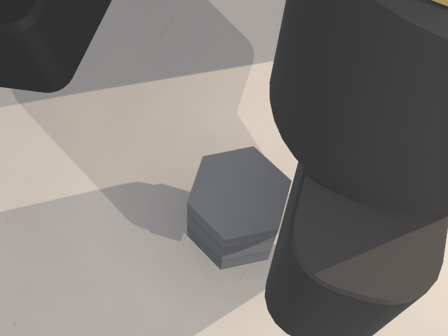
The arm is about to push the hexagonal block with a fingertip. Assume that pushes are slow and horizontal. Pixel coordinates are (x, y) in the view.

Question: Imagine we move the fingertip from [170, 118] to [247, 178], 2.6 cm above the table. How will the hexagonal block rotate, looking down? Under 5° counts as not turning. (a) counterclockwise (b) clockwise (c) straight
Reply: b

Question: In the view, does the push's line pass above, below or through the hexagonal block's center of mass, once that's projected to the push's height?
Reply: Above it
